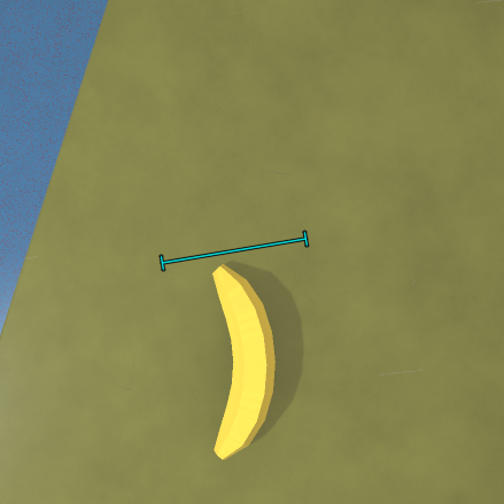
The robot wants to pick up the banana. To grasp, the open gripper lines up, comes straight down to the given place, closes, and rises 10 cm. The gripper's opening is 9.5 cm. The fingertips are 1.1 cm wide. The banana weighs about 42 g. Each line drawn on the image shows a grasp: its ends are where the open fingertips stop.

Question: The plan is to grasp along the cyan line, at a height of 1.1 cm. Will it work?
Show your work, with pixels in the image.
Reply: Open fingertips: (162, 262) and (305, 238)
Way in: clear.
Between the pads: nothing. They close 0.7 cm to the side of it.
Answer: No.
